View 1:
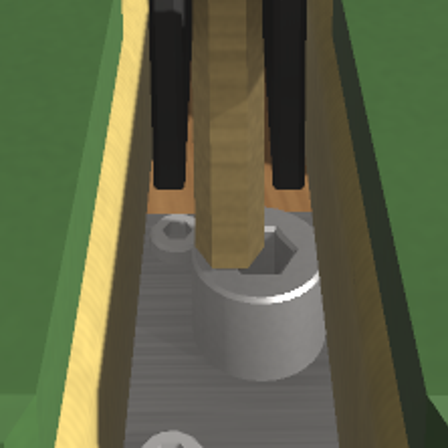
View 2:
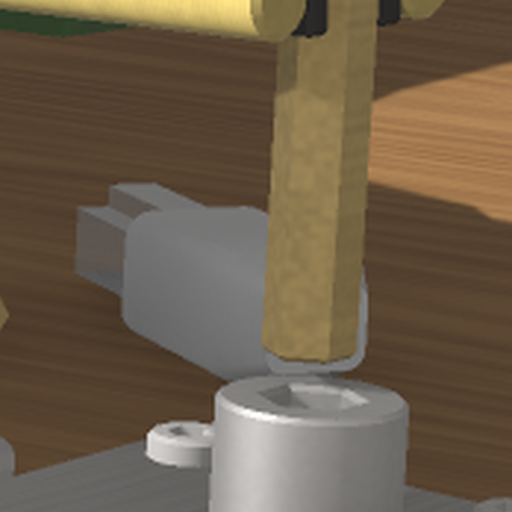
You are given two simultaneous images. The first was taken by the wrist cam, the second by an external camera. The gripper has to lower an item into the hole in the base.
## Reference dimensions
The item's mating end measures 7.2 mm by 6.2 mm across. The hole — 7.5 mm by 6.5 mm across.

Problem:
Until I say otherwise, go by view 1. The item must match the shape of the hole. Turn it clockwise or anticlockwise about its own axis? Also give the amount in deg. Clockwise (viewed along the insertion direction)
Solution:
Anticlockwise, 1°
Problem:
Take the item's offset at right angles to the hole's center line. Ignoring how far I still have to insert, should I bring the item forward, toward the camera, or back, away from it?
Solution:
I should bring it back.
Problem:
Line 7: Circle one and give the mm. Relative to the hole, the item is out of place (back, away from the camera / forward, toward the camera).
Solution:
Forward, toward the camera, 3 mm
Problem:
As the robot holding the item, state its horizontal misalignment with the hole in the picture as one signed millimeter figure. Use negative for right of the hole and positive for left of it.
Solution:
+3 mm
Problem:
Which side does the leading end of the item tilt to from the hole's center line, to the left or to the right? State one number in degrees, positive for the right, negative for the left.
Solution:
0
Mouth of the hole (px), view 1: (258, 249)
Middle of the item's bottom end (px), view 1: (229, 250)
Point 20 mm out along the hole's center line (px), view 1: (258, 81)
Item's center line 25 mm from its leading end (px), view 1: (227, 31)
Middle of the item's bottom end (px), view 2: (308, 354)
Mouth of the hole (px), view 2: (312, 397)
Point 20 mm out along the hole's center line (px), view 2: (328, 132)
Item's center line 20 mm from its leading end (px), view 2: (324, 92)
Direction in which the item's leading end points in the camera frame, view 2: [-0.06, 0.98, 0.19]
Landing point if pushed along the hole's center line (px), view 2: (306, 383)
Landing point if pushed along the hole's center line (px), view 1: (230, 268)
